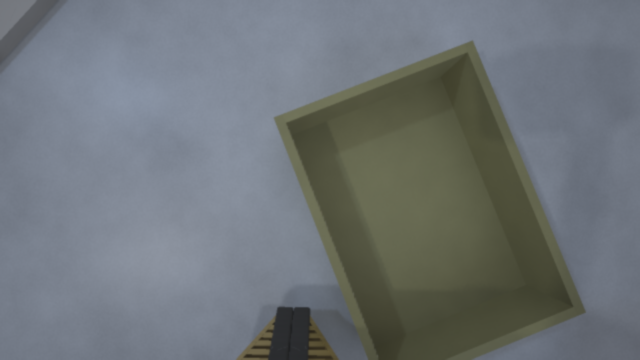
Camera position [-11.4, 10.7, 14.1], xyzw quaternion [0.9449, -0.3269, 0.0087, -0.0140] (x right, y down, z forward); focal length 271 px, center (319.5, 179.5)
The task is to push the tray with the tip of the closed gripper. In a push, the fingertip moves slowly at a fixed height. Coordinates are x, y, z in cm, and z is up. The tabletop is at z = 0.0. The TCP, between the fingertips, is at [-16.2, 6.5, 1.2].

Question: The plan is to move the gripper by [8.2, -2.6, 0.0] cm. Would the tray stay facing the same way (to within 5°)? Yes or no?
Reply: No

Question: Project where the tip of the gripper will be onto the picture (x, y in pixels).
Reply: [463, 257]

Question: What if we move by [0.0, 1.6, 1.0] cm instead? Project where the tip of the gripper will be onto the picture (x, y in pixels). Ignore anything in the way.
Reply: [269, 303]
